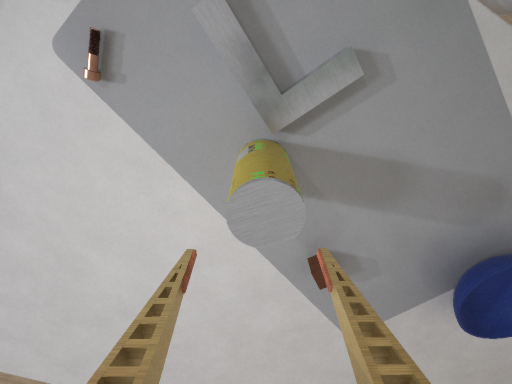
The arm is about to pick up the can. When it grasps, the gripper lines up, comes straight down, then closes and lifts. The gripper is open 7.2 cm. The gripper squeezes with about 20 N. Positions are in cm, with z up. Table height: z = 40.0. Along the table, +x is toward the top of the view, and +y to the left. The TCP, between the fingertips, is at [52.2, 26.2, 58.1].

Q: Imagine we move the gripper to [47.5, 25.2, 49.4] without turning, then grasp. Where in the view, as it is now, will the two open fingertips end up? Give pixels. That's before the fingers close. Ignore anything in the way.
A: [229, 232] and [303, 231]

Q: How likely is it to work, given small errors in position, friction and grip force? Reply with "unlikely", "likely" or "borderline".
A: unlikely

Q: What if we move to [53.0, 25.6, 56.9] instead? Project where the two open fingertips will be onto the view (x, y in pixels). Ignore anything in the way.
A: [208, 229] and [323, 228]

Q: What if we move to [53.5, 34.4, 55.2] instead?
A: [82, 208] and [189, 208]

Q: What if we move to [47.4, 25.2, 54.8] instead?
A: [223, 272] and [314, 272]

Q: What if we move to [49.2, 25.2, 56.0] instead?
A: [221, 265] and [321, 265]
